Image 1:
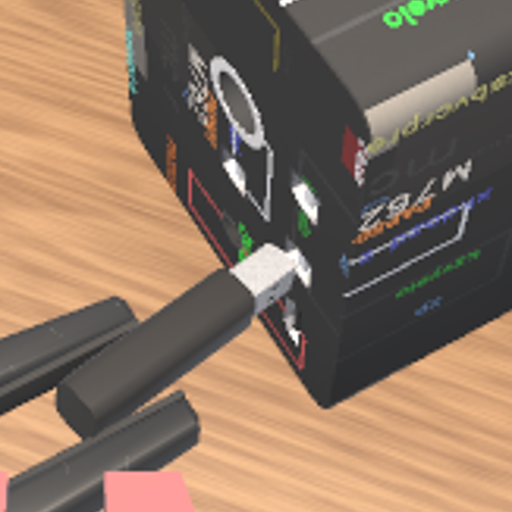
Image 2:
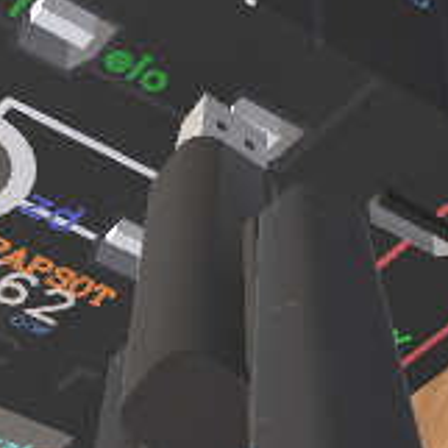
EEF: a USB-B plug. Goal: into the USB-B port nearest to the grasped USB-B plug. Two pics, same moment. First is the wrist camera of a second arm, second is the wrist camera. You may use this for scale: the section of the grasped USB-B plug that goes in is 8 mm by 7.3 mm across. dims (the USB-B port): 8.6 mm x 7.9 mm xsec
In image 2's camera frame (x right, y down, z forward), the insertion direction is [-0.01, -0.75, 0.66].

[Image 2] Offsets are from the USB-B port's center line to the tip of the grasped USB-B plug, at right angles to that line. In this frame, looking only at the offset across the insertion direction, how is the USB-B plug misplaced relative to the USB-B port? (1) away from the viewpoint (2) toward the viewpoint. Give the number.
2

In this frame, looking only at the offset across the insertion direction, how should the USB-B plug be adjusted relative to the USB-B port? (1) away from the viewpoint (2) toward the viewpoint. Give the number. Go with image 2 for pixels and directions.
1

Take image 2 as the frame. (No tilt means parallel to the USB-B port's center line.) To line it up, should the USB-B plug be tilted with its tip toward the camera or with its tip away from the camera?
Tilt it 18° with its tip toward the camera.

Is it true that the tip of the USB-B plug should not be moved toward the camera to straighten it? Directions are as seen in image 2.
No

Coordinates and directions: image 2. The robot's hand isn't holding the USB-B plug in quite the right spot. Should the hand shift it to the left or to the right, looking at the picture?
It should shift it to the right.

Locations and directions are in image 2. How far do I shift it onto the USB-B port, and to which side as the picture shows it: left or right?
3.8 mm to the right

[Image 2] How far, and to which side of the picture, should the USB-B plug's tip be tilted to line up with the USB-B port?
2° to the left

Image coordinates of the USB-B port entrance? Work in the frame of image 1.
(298, 261)

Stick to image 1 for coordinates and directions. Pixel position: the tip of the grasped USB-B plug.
(280, 263)

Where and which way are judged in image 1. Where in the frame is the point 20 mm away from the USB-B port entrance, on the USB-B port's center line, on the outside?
(206, 309)

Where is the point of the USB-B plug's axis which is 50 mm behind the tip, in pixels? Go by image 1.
(79, 409)

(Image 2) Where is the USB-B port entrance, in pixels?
(251, 135)

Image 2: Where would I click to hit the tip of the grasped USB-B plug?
(216, 138)

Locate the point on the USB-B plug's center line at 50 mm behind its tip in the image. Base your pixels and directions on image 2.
(198, 406)

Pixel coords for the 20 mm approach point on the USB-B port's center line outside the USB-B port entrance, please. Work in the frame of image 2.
(256, 270)

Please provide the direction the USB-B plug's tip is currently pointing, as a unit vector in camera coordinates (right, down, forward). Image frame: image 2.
[0.03, -0.51, 0.86]

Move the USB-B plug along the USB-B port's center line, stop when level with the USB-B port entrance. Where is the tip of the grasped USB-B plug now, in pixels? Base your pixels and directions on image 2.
(216, 107)

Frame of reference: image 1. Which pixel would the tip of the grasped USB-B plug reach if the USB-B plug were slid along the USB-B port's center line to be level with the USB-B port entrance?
(302, 252)
